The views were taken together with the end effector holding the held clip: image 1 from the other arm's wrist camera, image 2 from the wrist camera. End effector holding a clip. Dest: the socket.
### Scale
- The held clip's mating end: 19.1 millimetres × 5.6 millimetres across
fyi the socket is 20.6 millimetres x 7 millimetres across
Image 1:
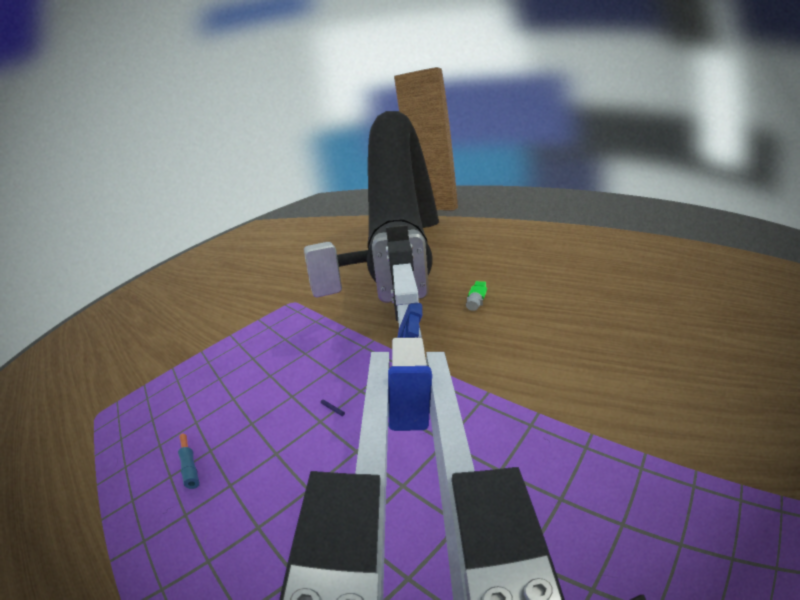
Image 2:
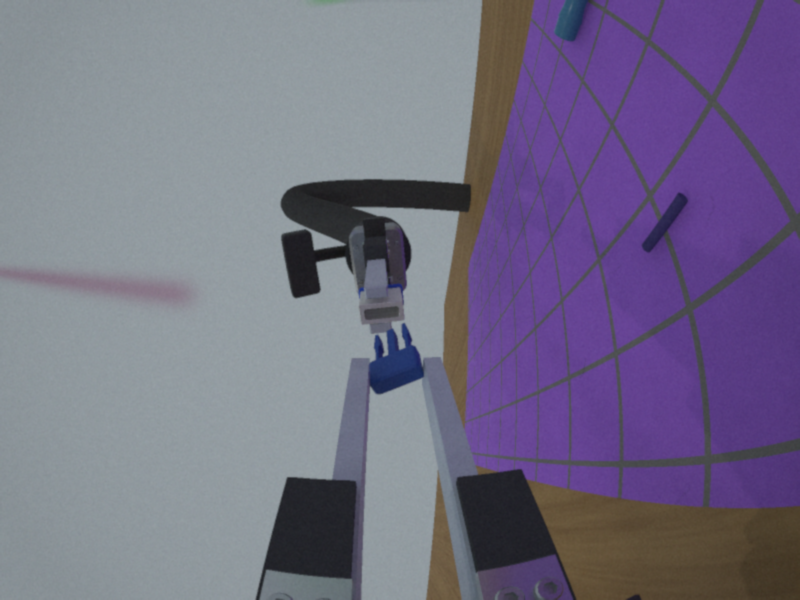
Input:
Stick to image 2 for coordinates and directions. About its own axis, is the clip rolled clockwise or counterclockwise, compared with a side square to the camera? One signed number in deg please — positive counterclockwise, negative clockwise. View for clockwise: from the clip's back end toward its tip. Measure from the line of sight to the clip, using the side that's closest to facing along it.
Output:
20
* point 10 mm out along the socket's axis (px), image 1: (406, 352)
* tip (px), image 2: (391, 333)
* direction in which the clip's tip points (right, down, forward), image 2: [-0.06, -0.41, 0.91]
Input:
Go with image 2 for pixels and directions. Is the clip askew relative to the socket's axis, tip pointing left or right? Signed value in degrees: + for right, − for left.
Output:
-1
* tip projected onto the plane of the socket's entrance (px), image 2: (390, 314)
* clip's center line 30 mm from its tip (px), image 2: (395, 367)
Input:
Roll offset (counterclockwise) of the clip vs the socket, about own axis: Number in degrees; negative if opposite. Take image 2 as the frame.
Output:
20
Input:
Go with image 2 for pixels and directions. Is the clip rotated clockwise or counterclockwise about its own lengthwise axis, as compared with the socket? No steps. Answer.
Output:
counterclockwise
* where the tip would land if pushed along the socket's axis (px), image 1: (409, 372)
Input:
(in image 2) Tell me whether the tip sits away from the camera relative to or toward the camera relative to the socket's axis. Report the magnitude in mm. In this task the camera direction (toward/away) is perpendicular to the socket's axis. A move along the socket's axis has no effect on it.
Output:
away, 1.1 mm
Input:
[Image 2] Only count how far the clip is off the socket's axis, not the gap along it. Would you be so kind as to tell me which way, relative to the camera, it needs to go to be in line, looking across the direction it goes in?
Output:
Toward the camera
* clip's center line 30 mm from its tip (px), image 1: (409, 323)
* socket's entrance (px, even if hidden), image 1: (407, 363)
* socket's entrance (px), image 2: (381, 313)
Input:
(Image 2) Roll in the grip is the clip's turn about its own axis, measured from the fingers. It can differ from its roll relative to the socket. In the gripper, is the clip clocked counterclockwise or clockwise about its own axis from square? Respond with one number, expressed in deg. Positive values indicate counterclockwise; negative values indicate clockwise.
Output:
25
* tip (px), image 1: (408, 346)
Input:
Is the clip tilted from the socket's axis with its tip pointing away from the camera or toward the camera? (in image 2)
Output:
toward
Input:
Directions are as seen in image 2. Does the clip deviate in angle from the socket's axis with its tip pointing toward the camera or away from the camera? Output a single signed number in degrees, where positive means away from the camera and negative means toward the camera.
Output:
-4
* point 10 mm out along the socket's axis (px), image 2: (381, 320)
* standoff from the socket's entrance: 24.7 mm
